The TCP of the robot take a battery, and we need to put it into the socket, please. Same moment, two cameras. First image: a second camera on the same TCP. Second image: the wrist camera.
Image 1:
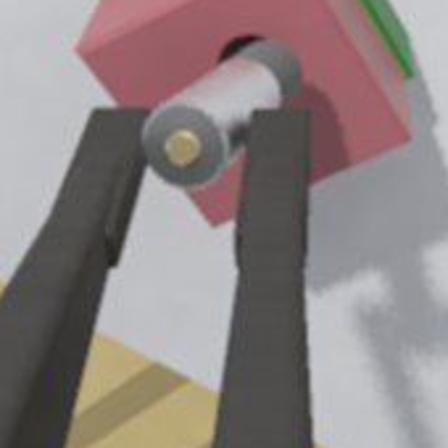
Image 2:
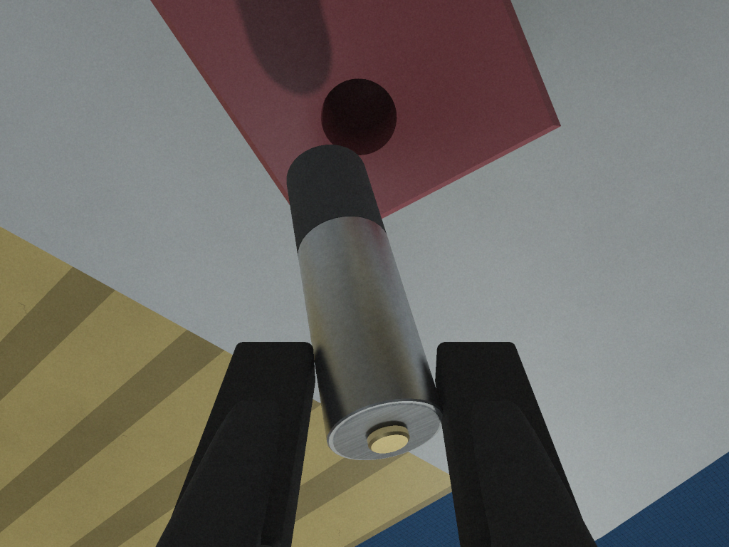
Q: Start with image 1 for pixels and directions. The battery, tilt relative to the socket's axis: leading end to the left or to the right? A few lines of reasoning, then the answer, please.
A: Leading end at x=270, y=73
50 mm back along its center line: x=184, y=146
If it were straight, that would be at x=250, y=239
The difference has a component of 78.0 px to the left
At about 6.45 px/mm, that's 78.0 / 6.45 = 12.1 mm
Its back end leans asin(12.1 / 50) = 14° that way, so its leading end points to the right
=> Right
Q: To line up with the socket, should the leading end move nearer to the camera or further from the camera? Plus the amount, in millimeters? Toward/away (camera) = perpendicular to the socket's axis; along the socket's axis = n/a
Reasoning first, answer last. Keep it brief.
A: Image 1: leading end at x=270, y=73, socket at x=250, y=63
Image 2: leading end at x=326, y=177, socket at x=358, y=118
Let g be the gap along the axis, d the offset away from image 1's camera, and s the offset to the right in image 1
s ≈ 4.5 mm
In image 1 it looks 1.5 mm out along the axis: 0.52 g + 0.86 d - 0.02 s = 1.5
In image 2 it looks 10.7 mm out along the axis: 0.24 g - 0.97 d - 0.03 s = 10.7
Solving: g = 15.3 mm, d = -7.4 mm
=> 7.4 mm further
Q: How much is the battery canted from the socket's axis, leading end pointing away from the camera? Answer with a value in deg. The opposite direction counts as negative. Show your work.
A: Leading end at x=270, y=73
50 mm back along its center line: x=184, y=146
If it were straight, that would be at x=250, y=239
The difference has a component of 70.1 px nearer to the camera
At about 5.11 px/mm, that's 70.1 / 5.11 = 13.7 mm
Its back end leans asin(13.7 / 50) = 16° that way, so its leading end points further from the camera
=> 16
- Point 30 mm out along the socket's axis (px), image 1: x=238, y=141
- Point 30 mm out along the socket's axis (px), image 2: x=354, y=167
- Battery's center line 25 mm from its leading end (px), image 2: x=350, y=279
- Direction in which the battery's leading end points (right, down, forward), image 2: [-0.19, -0.72, 0.67]
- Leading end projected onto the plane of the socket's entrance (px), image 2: x=332, y=151
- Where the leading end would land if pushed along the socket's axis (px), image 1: x=274, y=37
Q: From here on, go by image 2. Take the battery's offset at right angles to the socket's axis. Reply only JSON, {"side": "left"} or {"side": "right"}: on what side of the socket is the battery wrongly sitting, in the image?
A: {"side": "left"}
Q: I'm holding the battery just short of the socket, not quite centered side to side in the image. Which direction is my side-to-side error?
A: Leftward.
